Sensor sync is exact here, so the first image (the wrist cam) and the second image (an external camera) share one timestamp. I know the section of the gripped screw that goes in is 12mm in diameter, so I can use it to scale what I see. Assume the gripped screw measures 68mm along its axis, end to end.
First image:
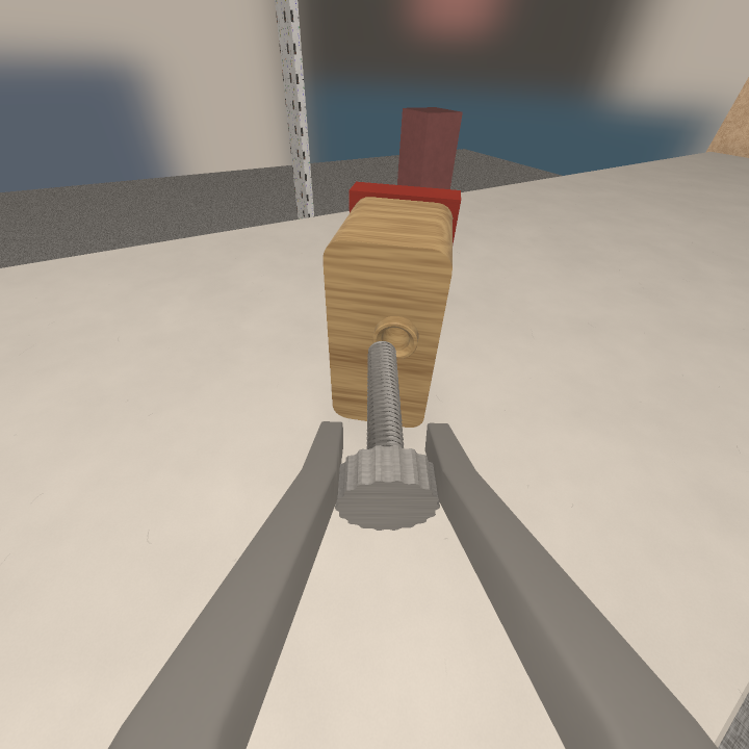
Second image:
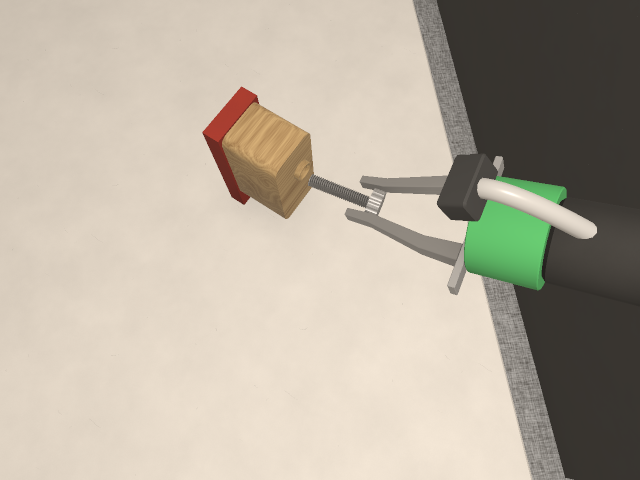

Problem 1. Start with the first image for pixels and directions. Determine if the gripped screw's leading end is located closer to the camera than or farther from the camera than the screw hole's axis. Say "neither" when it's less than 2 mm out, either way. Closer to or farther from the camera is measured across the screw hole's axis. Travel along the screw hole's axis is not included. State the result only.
neither
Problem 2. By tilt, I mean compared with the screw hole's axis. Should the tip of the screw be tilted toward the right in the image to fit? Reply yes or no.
yes
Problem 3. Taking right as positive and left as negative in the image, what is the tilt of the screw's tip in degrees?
-10°
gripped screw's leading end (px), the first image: (381, 351)
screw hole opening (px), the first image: (394, 342)
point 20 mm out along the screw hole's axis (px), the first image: (388, 372)
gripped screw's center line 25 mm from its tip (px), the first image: (383, 394)
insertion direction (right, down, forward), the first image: [0.17, -0.65, 0.74]
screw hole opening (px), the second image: (304, 171)
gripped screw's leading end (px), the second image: (310, 179)
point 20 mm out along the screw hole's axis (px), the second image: (323, 182)
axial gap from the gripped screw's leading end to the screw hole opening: 9.2 mm
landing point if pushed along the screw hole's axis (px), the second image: (302, 174)
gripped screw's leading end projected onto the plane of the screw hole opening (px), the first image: (385, 338)
